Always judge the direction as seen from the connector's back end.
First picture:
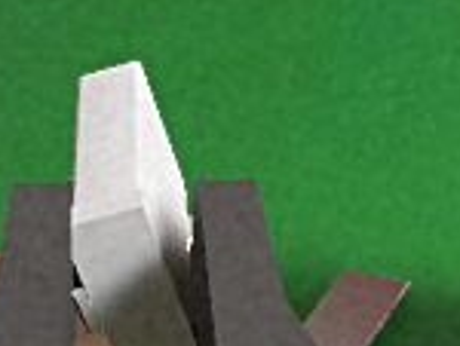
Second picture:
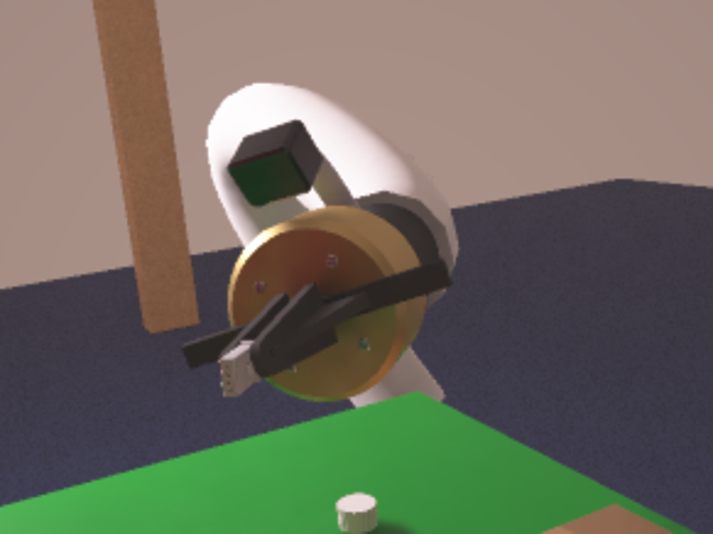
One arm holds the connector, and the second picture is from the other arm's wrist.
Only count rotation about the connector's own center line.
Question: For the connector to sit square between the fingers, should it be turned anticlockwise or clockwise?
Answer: Clockwise
